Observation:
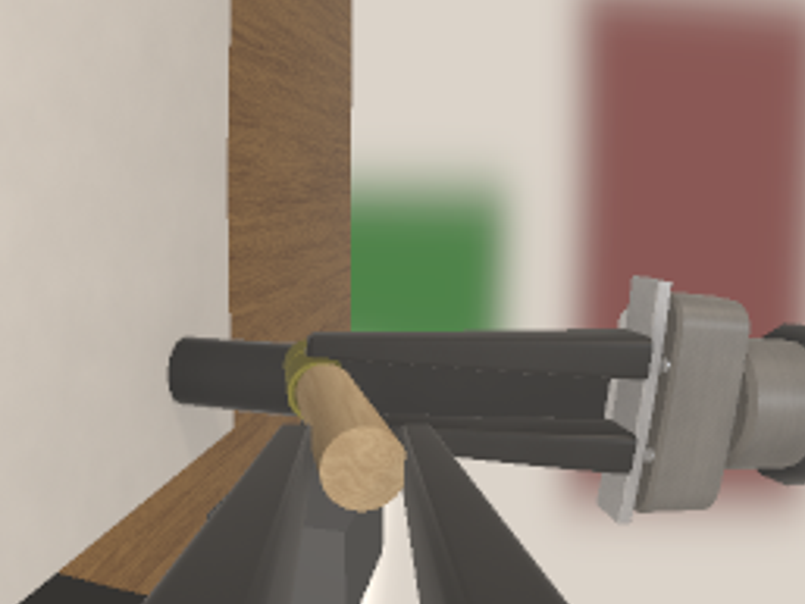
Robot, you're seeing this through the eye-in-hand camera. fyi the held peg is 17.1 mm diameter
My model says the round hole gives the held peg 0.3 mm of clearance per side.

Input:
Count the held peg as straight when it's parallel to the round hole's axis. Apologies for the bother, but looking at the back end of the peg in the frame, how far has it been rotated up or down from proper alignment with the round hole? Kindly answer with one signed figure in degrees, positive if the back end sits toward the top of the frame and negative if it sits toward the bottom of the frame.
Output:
+3°
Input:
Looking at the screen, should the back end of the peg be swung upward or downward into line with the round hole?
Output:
downward
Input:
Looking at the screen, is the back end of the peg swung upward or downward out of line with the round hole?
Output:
upward
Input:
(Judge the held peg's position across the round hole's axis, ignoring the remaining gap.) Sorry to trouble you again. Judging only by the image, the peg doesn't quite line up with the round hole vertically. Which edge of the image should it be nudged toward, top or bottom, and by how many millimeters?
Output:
Bottom, 6.3 mm
